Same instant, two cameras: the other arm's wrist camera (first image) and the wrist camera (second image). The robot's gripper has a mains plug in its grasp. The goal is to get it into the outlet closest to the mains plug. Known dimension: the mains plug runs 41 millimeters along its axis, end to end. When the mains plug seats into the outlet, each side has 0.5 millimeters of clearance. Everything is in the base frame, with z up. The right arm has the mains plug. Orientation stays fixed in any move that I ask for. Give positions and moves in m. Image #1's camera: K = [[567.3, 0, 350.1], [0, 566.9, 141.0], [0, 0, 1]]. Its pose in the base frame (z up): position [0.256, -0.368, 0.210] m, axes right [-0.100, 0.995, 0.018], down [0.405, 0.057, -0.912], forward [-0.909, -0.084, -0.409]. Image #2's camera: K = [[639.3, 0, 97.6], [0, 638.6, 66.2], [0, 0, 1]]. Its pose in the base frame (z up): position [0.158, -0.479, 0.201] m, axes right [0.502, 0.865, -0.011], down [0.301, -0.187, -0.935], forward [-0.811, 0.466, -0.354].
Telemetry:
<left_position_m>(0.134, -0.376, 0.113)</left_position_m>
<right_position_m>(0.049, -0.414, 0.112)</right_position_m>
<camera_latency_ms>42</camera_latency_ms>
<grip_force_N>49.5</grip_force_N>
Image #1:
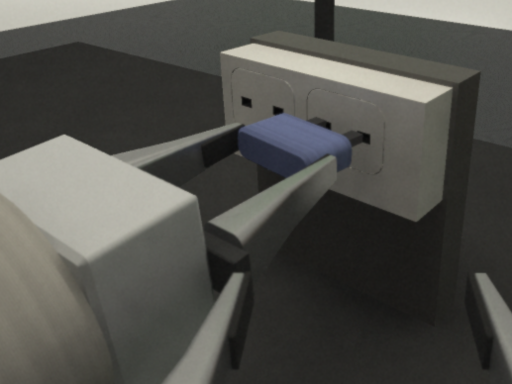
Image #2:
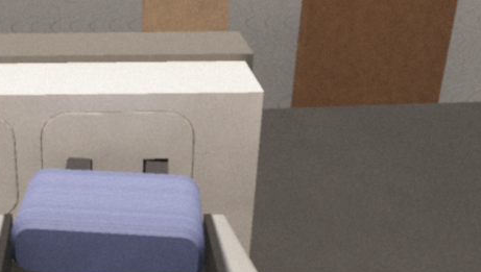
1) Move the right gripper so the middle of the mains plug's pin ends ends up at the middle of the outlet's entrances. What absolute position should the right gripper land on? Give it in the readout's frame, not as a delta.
(0.046, -0.412, 0.110)
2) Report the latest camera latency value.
42 ms
